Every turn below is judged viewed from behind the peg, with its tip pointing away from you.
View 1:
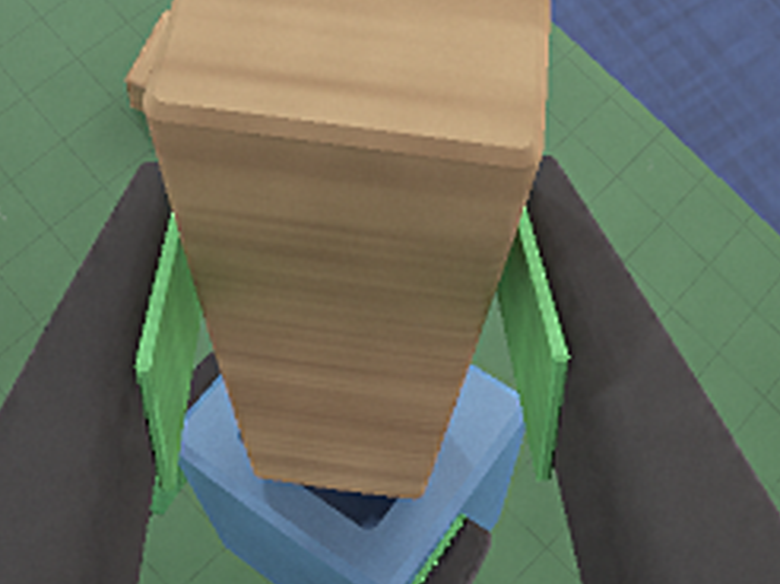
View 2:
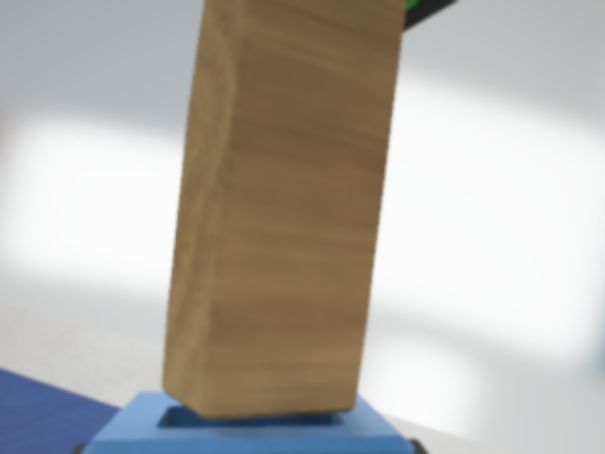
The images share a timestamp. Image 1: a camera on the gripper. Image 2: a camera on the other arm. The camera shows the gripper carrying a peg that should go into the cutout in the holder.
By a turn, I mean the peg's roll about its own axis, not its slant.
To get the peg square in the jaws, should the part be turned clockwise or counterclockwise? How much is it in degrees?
counterclockwise, 9°
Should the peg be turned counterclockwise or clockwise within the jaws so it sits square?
counterclockwise
